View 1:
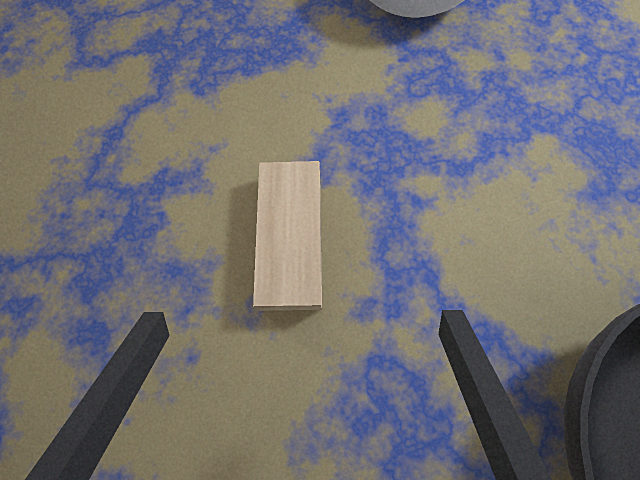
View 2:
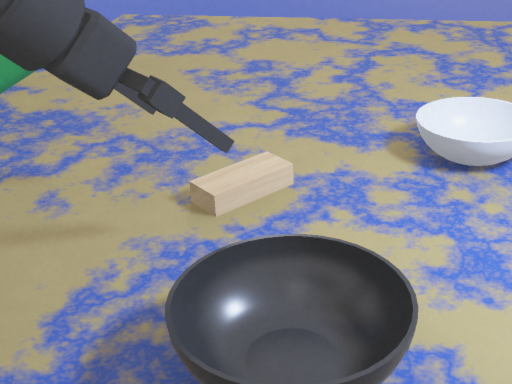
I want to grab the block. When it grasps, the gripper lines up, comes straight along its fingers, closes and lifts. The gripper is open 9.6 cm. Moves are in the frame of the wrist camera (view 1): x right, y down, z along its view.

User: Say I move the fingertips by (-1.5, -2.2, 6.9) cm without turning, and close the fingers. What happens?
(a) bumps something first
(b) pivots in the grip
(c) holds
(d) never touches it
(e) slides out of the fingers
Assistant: d

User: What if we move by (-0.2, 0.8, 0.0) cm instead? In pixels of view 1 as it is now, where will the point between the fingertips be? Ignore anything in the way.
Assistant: (295, 344)

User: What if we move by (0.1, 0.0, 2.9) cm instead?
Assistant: (308, 305)
